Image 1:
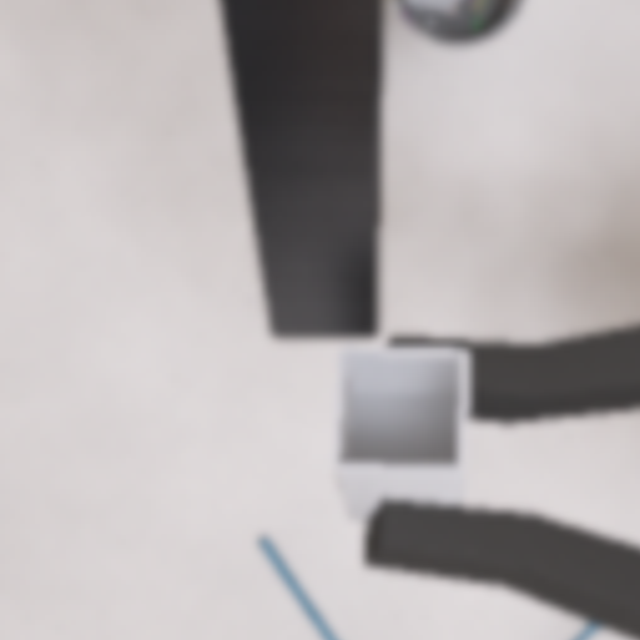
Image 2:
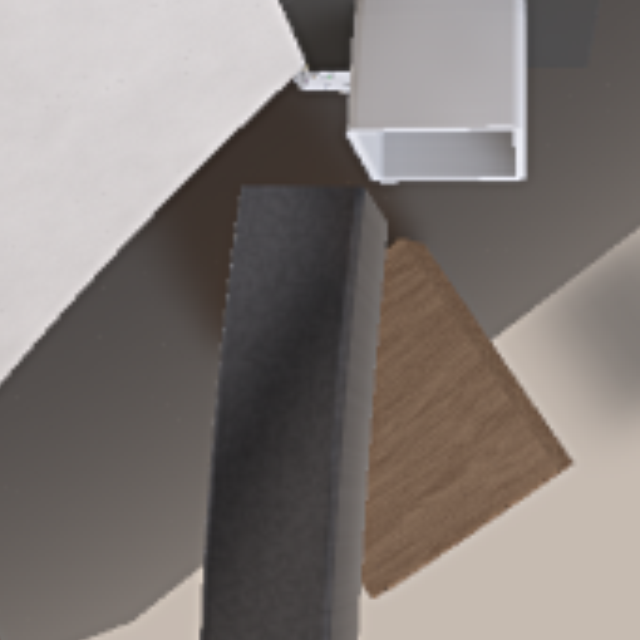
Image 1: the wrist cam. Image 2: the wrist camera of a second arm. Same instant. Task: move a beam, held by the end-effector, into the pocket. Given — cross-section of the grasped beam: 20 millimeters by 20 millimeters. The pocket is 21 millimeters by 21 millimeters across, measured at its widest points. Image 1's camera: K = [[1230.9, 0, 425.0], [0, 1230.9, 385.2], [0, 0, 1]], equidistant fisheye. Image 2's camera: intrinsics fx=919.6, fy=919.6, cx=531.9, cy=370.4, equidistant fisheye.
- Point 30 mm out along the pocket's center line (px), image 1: (393, 342)
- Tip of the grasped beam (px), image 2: (317, 206)
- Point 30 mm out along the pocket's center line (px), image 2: (438, 365)
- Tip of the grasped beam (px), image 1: (325, 290)
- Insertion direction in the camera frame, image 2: [0.00, -1.00, 0.09]
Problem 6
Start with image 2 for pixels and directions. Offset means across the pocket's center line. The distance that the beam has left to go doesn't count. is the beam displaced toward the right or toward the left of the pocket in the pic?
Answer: toward the left
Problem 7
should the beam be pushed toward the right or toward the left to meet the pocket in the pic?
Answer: toward the right
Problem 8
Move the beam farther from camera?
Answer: No
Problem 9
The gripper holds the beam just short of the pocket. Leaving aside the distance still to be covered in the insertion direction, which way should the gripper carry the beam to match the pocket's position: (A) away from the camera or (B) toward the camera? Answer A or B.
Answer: B
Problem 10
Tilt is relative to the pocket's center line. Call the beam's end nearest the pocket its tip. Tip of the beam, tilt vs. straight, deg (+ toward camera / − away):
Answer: -3°
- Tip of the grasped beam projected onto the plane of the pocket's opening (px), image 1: (327, 297)
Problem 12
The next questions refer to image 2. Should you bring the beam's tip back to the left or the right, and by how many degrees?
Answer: The left, 4°
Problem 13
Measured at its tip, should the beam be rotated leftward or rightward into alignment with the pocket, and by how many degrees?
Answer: Leftward, 4°
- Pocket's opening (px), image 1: (400, 409)
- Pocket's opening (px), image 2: (441, 156)
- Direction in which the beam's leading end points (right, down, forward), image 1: [-0.04, 0.41, 0.91]
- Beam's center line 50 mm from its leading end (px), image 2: (288, 523)
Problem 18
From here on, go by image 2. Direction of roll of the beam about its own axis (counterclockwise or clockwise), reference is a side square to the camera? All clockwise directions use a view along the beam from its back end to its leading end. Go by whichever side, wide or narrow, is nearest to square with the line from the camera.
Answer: Counterclockwise
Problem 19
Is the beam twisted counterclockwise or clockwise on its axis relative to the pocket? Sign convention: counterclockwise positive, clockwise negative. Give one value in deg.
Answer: 3
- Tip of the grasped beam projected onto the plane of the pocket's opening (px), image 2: (318, 188)
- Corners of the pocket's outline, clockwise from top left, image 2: (356, 133), (513, 130), (516, 177), (381, 179)
